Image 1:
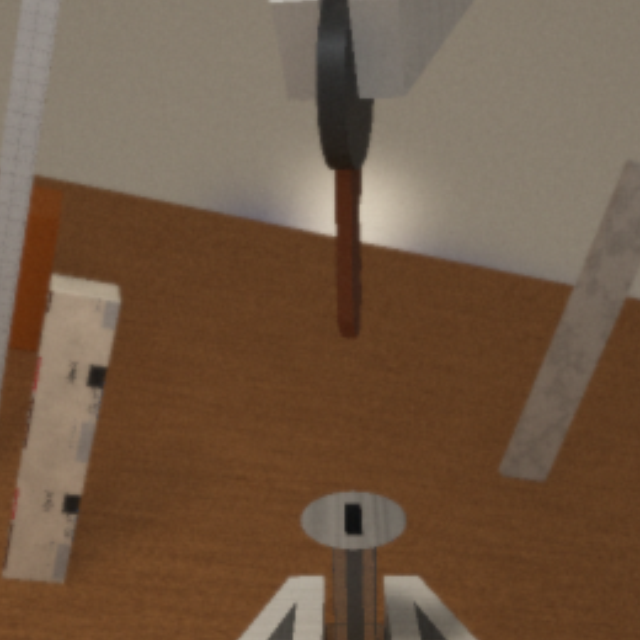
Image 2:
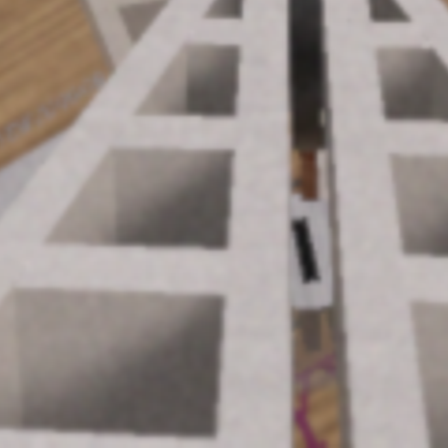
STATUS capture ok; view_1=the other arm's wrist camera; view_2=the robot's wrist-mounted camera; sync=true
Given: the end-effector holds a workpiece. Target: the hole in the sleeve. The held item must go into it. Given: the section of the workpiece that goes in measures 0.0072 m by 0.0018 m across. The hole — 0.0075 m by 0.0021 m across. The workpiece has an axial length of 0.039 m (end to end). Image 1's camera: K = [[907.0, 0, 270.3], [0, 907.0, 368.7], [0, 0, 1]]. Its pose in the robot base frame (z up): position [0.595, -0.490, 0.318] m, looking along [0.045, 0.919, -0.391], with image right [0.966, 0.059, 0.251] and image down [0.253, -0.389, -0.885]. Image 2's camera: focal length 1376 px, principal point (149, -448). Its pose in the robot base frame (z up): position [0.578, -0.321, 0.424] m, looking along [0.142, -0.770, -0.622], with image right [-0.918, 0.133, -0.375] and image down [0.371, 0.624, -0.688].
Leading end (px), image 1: (350, 334)
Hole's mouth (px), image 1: (353, 519)
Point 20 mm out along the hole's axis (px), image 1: (350, 373)
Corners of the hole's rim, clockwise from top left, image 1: (344, 503), (360, 503), (362, 536), (345, 536)
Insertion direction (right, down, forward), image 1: [0.05, 0.92, 0.39]
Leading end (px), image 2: (309, 190)
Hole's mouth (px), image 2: (305, 249)
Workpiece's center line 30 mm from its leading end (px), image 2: (305, 32)
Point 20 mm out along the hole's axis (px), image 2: (303, 166)
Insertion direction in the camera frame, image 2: [0.08, 0.77, 0.63]
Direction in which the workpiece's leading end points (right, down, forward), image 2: [0.09, 0.77, 0.63]
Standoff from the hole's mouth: 23 mm
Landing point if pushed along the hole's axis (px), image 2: (311, 286)
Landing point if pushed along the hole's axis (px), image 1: (353, 501)

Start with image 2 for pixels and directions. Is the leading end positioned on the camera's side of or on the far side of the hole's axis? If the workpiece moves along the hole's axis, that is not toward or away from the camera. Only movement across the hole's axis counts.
Camera's side

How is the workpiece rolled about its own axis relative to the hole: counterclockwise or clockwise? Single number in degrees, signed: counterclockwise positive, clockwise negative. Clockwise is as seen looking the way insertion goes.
-11.2

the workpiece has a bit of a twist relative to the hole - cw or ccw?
cw

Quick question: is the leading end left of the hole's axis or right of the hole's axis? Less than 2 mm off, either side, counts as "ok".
ok

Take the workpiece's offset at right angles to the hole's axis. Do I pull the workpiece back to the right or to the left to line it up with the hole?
left

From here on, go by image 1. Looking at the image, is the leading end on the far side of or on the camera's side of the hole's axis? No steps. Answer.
Far side
